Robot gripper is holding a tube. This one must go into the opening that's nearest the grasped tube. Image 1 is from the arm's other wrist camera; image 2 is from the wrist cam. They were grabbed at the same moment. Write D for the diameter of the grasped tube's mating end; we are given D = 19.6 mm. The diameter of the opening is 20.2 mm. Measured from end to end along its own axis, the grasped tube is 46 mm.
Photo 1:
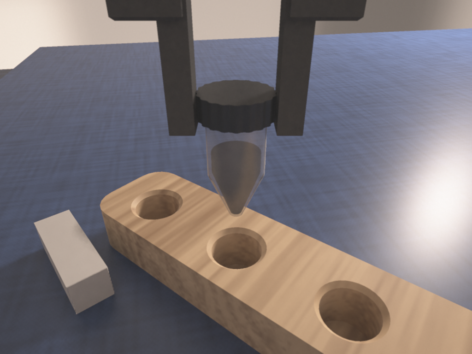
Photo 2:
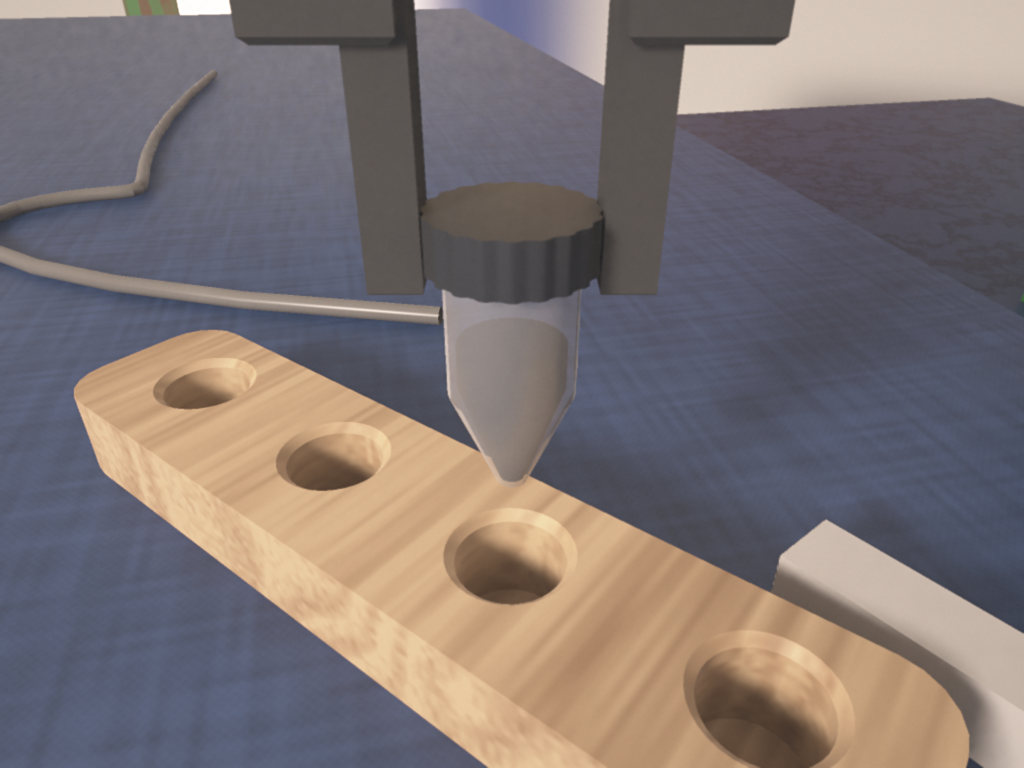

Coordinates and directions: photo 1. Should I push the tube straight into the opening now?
Yes. It's lined up and straight, so slide it straight in.
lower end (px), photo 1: [236, 212]
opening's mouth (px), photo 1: [236, 246]
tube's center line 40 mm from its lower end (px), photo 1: [236, 109]
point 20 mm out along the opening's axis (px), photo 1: [236, 206]
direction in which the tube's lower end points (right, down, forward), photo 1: [0.00, 0.85, 0.53]
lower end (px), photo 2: [511, 477]
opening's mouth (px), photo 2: [510, 553]
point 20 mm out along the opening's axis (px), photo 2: [510, 463]
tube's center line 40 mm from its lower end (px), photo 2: [511, 248]
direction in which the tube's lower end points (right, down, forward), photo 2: [0.00, 0.85, 0.53]
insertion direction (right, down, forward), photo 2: [0.00, 0.85, 0.53]
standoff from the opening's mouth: 17 mm
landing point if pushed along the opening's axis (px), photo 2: [511, 553]
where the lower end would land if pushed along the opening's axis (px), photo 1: [236, 246]
